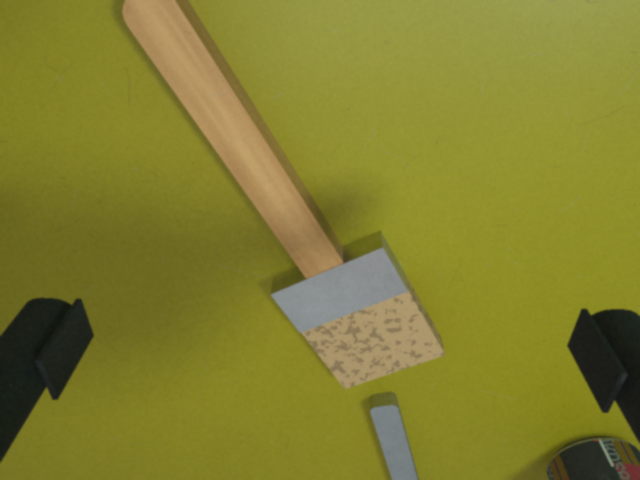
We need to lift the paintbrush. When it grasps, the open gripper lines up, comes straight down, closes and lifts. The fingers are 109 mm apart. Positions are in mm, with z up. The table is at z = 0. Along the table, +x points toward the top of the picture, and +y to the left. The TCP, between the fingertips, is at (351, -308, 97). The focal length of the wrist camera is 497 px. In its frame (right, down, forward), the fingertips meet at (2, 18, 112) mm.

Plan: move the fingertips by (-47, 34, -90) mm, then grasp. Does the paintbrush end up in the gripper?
No

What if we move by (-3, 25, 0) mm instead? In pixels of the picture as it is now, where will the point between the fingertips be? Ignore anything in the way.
(221, 329)

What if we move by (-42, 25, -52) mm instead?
(260, 306)

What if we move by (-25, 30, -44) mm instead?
(238, 283)

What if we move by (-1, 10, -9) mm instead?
(288, 297)

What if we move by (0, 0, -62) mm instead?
(330, 191)

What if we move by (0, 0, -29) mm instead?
(329, 248)

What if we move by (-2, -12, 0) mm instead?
(382, 327)

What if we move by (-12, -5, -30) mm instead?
(346, 281)
